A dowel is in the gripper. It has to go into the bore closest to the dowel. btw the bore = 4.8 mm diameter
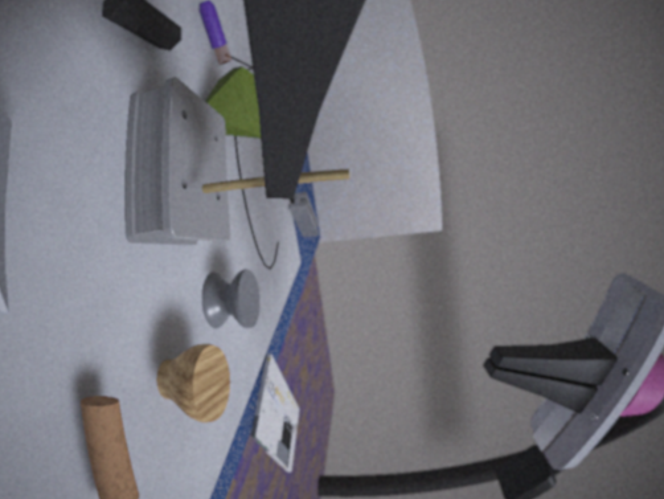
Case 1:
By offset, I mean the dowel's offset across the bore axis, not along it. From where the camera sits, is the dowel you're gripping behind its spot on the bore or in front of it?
Behind
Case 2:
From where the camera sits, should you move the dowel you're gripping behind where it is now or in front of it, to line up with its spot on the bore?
In front
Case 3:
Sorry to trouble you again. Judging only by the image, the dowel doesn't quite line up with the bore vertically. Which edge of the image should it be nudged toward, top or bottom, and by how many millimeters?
Top, 3.8 mm
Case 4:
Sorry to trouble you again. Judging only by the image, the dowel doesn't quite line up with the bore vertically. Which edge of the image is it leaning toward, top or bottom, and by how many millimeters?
Bottom, 3.8 mm
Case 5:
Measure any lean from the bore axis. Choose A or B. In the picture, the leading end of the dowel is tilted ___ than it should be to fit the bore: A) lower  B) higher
B
